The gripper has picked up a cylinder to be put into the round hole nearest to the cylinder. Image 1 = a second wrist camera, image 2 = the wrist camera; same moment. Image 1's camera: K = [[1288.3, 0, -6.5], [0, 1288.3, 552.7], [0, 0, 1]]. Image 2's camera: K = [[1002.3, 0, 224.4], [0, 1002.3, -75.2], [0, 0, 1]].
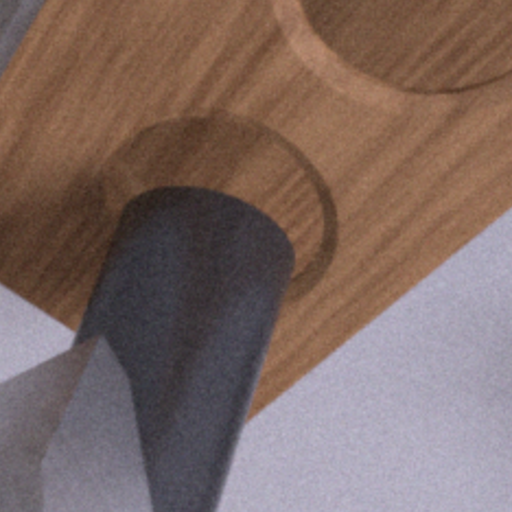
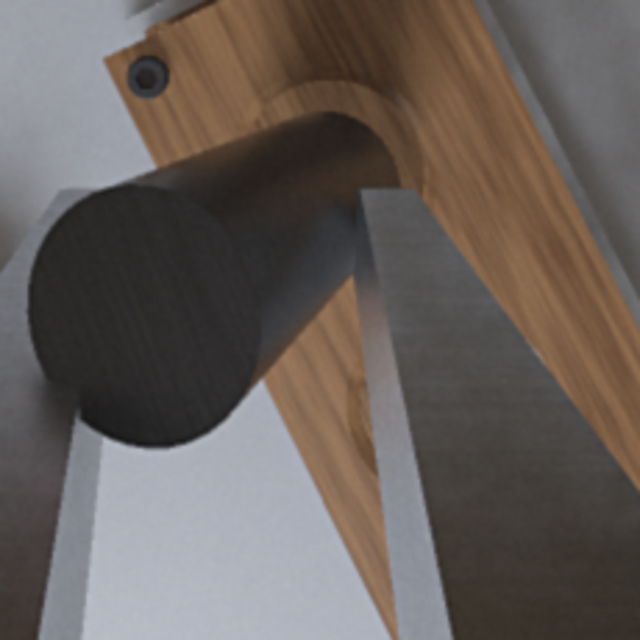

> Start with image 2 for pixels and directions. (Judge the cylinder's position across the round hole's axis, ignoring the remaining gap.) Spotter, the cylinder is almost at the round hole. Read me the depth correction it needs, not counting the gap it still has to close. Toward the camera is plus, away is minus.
+0.8 mm
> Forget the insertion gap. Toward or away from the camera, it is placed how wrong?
Too far away from the camera
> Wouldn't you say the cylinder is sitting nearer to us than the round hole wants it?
No
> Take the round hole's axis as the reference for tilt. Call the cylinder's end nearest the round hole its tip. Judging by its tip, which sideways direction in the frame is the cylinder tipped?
Right
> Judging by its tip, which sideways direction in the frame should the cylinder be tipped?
Left
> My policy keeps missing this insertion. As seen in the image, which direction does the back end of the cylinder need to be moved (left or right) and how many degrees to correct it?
Right, 12 degrees
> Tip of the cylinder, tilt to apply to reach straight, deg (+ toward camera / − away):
6°
